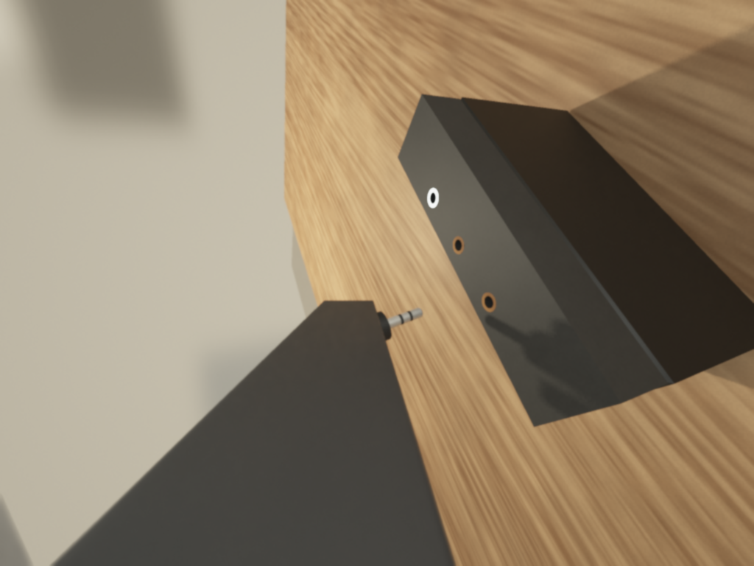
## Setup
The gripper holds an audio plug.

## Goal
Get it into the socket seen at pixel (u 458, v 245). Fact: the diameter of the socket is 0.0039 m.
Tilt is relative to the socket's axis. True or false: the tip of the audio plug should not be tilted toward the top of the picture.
True
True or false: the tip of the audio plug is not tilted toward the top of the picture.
False
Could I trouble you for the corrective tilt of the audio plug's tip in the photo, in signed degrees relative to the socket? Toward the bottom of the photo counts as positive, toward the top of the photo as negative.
+9°
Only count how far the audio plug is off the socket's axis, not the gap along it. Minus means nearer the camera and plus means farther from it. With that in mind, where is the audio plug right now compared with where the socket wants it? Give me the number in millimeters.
+7.5 mm
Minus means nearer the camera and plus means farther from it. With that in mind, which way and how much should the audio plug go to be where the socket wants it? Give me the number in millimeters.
-7.5 mm
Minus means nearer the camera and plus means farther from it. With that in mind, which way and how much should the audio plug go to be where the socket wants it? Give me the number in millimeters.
-7.5 mm
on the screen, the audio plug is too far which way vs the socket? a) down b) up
a
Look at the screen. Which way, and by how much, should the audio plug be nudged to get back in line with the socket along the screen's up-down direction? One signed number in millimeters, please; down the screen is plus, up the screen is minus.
-20.6 mm
